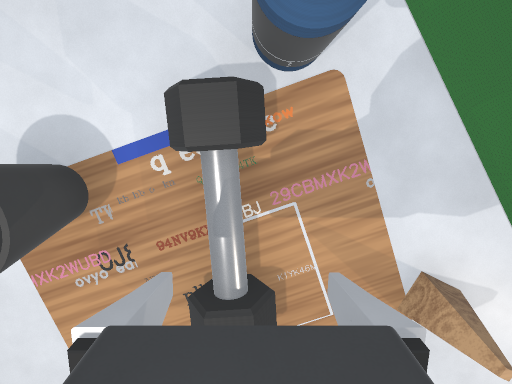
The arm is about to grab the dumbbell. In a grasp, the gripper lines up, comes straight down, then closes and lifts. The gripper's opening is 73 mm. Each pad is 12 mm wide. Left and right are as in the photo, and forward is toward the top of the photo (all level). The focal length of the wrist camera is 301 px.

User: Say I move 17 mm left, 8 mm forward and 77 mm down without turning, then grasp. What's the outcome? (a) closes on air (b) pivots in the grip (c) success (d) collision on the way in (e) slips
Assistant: c

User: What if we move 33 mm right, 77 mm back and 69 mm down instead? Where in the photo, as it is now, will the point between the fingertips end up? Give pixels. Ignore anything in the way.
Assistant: [295, 333]

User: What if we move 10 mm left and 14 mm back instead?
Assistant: [229, 311]

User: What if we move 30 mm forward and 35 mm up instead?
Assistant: [250, 252]
